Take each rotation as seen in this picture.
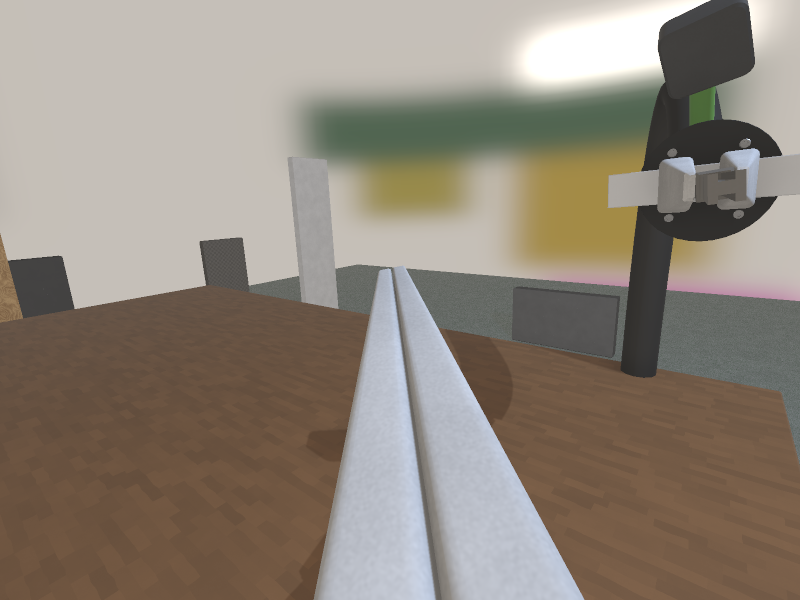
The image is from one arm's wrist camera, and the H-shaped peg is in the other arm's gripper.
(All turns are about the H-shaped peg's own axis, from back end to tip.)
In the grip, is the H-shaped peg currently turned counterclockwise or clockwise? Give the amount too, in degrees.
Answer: counterclockwise, 4°
